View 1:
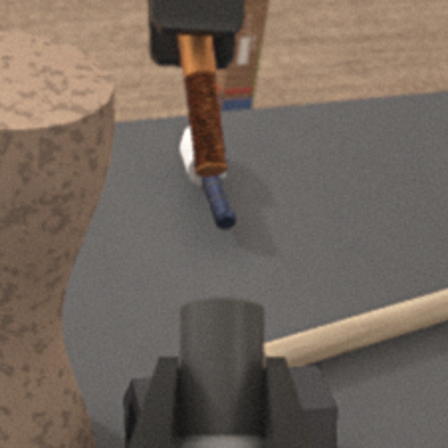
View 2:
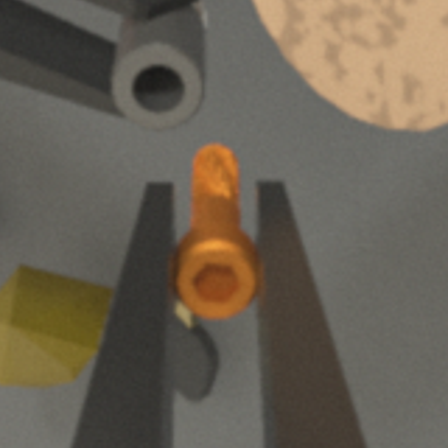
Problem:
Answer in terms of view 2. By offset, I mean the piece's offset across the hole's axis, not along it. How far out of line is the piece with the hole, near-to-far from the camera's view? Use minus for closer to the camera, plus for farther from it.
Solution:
-1 mm

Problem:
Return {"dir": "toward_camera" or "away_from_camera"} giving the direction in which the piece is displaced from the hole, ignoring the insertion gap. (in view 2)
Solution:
{"dir": "toward_camera"}

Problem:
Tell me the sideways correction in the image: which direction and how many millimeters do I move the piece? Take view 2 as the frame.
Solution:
Left, 7 mm

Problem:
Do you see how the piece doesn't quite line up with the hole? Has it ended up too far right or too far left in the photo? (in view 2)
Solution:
It's ended up too far right.

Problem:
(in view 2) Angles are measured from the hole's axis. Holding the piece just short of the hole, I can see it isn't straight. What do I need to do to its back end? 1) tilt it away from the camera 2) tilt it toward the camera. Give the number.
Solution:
1

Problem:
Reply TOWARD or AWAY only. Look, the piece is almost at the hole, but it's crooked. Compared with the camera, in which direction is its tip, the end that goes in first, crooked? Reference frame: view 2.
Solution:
AWAY

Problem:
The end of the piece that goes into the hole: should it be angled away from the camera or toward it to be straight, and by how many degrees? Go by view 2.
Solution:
Toward the camera, 6.7°
